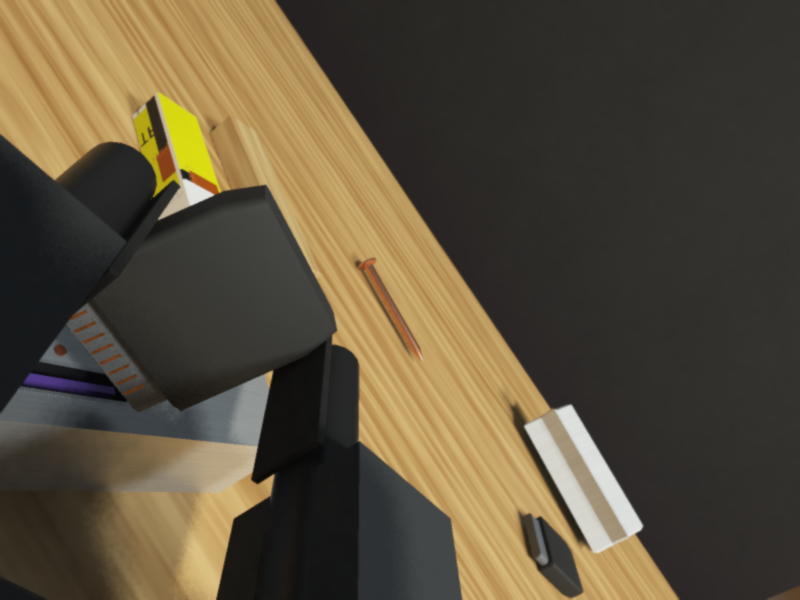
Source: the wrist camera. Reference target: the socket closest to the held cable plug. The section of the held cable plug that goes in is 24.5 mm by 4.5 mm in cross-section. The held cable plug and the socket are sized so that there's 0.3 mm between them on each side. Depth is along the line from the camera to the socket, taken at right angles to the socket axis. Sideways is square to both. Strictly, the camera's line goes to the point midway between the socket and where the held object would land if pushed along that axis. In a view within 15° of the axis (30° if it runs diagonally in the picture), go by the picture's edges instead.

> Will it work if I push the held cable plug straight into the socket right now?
No. Swing the held cable plug's rear end 14° toward the top of the picture and 13° nearer to the camera, pivoting on its lower end. Twist it 32° anticlockwise, as seen from its rear end. Then slide it straight in.
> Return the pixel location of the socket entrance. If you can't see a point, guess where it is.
(63, 379)
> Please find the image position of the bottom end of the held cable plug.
(96, 352)
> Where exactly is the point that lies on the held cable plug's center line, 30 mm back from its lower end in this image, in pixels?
(274, 273)
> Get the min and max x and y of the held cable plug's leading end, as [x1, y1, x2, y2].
[43, 286, 142, 411]
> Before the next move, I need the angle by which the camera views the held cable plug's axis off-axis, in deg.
63°
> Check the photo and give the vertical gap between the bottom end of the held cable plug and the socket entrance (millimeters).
8.1 mm
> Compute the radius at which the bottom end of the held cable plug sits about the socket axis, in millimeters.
0.1 mm
